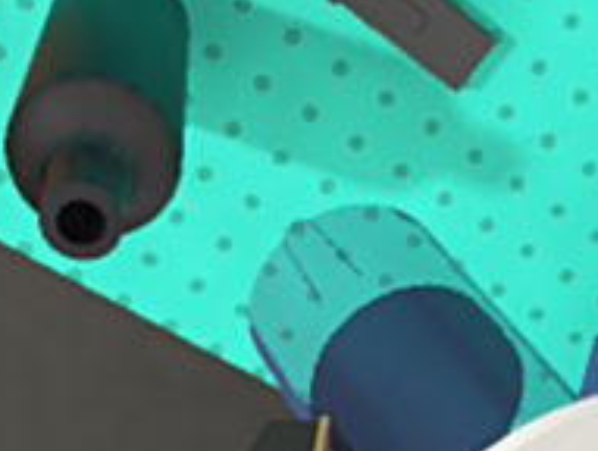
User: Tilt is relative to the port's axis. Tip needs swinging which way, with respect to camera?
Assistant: Away from the camera.
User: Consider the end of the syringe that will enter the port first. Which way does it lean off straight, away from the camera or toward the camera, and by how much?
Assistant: Toward the camera, 3°
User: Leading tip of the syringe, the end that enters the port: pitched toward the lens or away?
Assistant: Toward the lens
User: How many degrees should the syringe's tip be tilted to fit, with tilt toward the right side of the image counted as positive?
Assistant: 17°
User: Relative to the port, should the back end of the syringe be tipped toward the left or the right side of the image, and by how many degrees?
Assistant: Toward the left side, 17 degrees
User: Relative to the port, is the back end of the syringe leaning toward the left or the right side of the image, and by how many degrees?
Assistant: Toward the right side, 17 degrees
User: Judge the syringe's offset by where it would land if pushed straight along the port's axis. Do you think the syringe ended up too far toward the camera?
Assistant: Yes
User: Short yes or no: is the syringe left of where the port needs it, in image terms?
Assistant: No
